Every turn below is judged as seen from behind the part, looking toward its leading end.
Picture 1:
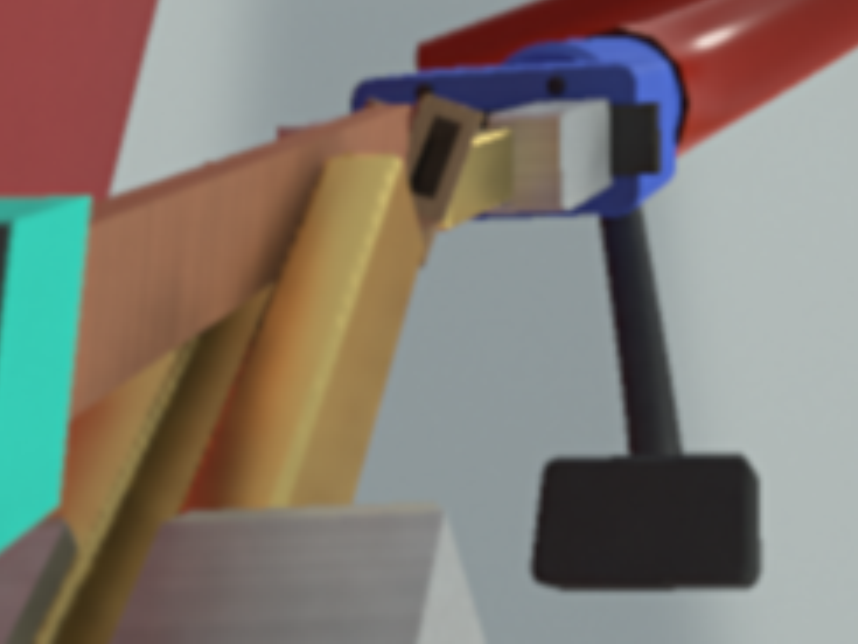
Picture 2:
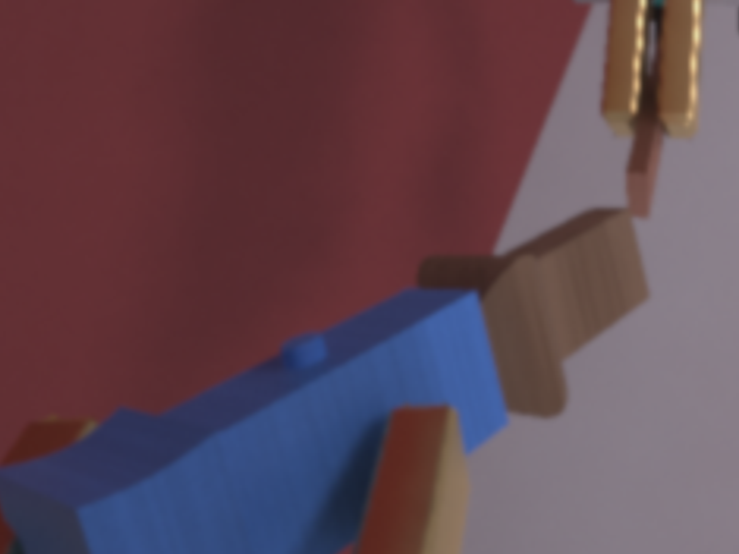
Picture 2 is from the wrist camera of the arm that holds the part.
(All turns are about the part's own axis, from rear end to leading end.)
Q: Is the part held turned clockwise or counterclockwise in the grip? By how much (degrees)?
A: Counterclockwise, 15 degrees

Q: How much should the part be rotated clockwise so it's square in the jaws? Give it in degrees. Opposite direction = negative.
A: 15

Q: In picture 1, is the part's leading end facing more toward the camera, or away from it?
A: Toward
